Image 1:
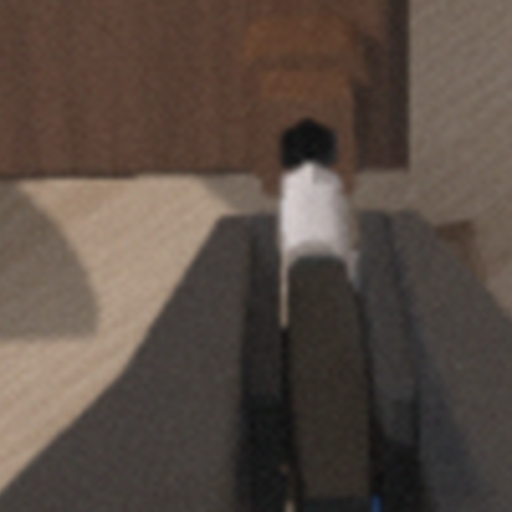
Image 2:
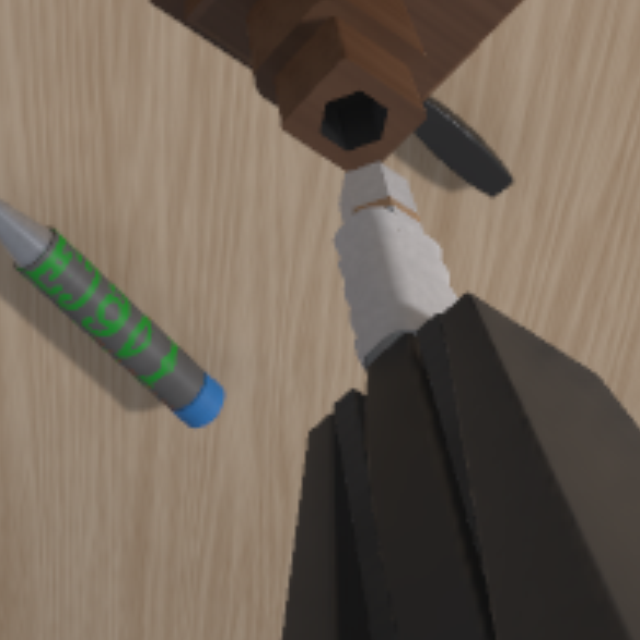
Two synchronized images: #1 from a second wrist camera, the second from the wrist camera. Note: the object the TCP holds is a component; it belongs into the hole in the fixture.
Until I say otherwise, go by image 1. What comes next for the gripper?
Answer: It's lined up and straight, so guide it straight in.
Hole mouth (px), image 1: [307, 148]
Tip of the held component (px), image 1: [311, 192]
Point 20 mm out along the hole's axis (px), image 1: [314, 232]
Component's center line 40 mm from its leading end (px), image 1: [329, 430]
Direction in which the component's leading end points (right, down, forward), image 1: [-0.03, -0.21, 0.98]
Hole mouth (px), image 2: [353, 121]
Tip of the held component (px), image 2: [372, 189]
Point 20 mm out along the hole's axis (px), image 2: [389, 256]
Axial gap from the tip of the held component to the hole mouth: 11.1 mm
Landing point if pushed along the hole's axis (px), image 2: [353, 121]
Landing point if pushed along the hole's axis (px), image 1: [307, 148]
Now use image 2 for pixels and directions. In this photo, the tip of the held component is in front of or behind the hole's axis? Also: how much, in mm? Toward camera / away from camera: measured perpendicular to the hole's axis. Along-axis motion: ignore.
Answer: 0.0 mm
